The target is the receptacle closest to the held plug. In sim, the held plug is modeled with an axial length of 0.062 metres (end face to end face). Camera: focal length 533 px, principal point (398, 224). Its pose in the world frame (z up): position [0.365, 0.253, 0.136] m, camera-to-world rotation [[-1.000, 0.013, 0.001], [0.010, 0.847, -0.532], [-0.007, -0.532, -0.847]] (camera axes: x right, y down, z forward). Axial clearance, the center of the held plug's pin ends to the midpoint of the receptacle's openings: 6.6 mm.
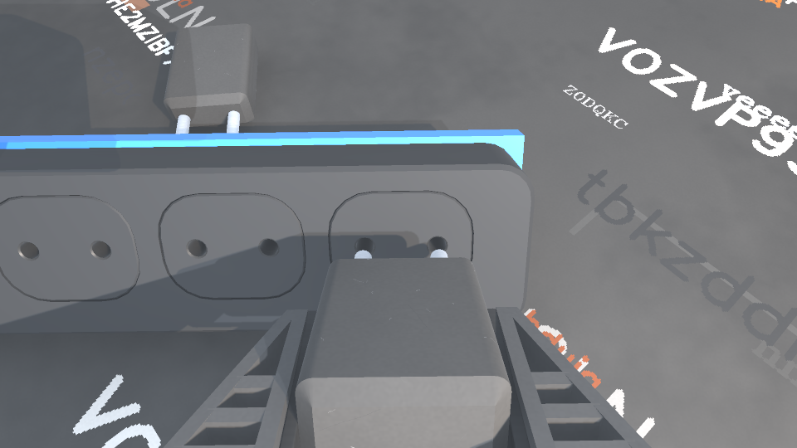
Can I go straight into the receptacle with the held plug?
Yes. It's lined up and straight, so push it straight in.
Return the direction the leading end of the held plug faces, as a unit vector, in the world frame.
[0.00, -0.80, -0.60]
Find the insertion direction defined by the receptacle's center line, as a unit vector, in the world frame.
[0.00, -0.80, -0.60]
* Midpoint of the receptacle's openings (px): (401, 246)
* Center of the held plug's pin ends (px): (401, 256)
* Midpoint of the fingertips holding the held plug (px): (402, 321)
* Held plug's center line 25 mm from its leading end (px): (401, 307)
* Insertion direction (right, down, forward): [0.00, -0.36, 0.93]
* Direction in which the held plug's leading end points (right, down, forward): [0.00, -0.36, 0.93]
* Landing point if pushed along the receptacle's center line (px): (400, 246)
